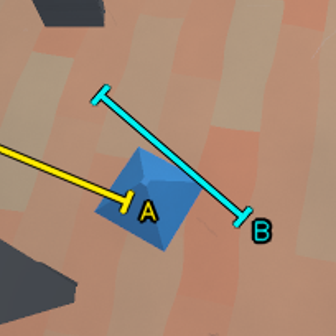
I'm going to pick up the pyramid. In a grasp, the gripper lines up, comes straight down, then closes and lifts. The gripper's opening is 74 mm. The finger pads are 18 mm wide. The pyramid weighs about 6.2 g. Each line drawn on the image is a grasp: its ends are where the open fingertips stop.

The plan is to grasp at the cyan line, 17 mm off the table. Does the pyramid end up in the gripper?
No
